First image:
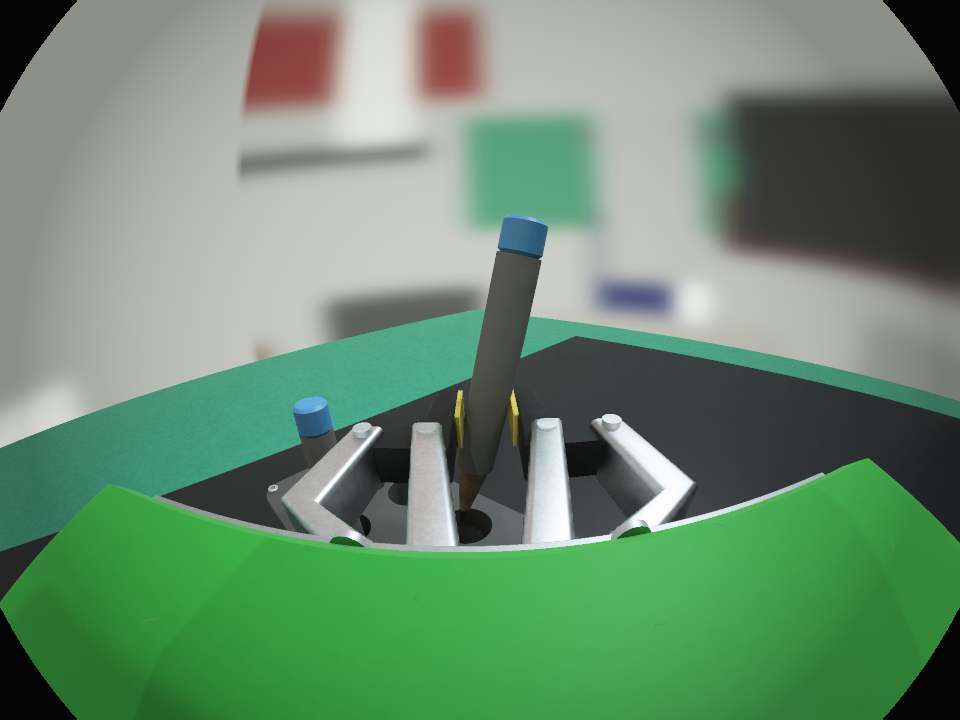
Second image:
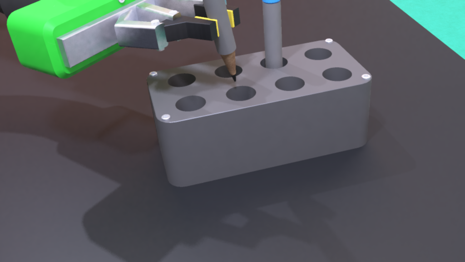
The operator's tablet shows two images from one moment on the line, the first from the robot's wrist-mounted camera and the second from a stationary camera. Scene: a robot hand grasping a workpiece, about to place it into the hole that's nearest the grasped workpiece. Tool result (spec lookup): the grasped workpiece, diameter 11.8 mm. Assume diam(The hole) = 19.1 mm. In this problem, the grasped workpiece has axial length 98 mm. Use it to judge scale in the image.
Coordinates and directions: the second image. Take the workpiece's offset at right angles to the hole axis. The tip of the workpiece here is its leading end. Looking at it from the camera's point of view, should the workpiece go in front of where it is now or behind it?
front
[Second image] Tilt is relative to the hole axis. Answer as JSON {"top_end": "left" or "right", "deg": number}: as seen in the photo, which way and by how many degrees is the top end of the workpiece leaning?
{"top_end": "left", "deg": 8}
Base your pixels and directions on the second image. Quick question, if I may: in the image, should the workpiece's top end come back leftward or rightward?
It should come back 8° rightward.
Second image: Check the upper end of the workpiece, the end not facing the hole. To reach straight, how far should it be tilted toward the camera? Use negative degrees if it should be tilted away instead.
-11°
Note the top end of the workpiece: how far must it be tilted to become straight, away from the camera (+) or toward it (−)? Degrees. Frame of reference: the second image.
11°
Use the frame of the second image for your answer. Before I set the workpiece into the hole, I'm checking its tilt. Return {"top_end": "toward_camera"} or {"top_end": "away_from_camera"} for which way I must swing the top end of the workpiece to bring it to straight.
{"top_end": "away_from_camera"}
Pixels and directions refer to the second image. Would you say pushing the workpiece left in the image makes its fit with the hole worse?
Yes
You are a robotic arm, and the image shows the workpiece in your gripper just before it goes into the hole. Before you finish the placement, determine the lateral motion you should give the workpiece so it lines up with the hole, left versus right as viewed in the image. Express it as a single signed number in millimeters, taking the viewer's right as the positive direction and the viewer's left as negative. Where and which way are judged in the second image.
+3 mm
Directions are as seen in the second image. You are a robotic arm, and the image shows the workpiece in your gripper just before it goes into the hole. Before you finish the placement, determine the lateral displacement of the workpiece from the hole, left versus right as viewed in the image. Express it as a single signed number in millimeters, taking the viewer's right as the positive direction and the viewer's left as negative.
-3 mm
